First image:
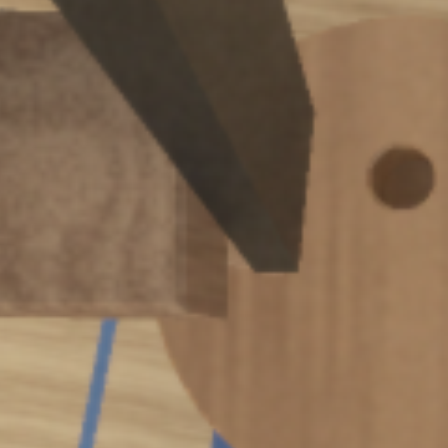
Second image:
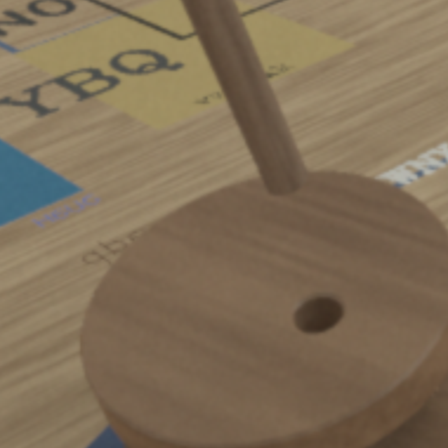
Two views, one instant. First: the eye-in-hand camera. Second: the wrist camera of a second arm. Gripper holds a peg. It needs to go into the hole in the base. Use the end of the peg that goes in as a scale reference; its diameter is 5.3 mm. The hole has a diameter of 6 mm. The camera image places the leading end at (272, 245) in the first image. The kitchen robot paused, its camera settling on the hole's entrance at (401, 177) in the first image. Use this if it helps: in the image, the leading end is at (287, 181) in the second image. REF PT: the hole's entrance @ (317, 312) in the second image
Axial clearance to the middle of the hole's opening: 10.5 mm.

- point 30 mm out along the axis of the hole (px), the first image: (314, 92)
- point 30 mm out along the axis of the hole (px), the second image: (252, 108)
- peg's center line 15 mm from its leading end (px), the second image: (243, 80)
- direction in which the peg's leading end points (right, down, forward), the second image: [0.33, 0.73, 0.60]
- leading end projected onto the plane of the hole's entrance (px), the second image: (307, 246)
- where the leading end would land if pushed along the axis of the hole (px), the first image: (305, 265)
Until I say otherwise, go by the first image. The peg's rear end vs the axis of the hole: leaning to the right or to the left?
right
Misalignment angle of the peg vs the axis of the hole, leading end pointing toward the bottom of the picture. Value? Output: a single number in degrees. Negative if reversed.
-5
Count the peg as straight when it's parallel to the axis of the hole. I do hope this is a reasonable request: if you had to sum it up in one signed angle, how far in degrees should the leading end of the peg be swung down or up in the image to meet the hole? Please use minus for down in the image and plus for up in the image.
-5°
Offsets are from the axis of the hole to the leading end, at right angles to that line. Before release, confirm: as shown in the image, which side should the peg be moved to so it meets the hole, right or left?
Right
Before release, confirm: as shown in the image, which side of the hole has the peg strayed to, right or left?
Left
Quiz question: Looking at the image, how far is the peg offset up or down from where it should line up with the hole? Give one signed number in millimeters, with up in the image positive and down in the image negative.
-8.4 mm
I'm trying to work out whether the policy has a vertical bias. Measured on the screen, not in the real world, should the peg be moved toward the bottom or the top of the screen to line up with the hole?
Top
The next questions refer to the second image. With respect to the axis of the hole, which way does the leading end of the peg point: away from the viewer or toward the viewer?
toward
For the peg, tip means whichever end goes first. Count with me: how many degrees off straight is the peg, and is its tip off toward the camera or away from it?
2 degrees, toward the camera.
